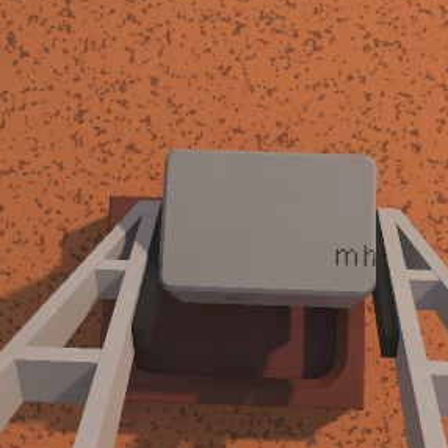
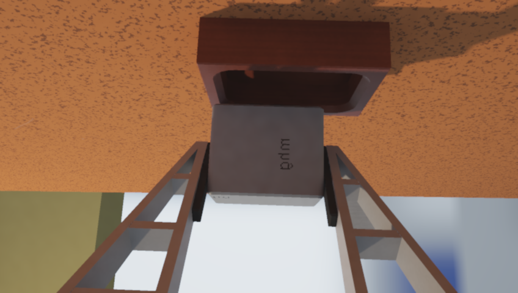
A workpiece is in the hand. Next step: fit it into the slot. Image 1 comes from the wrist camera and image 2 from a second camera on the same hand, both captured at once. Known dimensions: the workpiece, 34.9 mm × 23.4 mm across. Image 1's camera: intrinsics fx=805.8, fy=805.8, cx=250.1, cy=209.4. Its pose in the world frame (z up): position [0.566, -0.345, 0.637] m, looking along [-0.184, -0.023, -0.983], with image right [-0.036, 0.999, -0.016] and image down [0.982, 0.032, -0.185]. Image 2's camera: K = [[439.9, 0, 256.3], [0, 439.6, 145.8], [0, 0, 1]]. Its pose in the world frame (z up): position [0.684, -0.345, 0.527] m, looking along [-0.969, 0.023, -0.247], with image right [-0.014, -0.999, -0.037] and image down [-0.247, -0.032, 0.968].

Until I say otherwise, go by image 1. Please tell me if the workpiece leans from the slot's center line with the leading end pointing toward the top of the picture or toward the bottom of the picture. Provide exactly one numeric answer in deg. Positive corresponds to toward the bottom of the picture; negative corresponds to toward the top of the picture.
0

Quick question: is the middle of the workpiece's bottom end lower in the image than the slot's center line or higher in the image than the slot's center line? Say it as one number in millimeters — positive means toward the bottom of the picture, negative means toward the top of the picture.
-10.3

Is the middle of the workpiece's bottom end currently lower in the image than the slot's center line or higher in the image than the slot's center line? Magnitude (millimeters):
higher, 10.3 mm

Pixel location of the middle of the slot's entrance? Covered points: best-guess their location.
(233, 299)

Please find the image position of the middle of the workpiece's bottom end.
(267, 245)

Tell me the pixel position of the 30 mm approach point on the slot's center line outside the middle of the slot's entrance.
(226, 286)

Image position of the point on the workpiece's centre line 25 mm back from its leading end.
(268, 224)

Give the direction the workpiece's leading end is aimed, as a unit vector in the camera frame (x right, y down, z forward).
[0.02, 0.18, 0.98]

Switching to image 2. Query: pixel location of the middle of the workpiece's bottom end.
(267, 116)

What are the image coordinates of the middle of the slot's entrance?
(288, 93)

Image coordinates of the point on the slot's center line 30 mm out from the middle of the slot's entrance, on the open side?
(287, 188)

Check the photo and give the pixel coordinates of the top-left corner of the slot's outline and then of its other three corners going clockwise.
(218, 72), (366, 76), (346, 111), (226, 107)

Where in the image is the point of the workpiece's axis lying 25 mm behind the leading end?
(265, 190)

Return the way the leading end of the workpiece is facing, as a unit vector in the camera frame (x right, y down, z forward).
[0.04, -0.97, 0.25]

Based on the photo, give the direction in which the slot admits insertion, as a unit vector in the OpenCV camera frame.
[0.04, -0.97, 0.25]

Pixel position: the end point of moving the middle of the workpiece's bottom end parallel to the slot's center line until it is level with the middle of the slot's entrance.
(268, 104)

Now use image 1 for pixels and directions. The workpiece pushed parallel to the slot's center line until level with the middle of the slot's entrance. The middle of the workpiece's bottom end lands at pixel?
(267, 248)
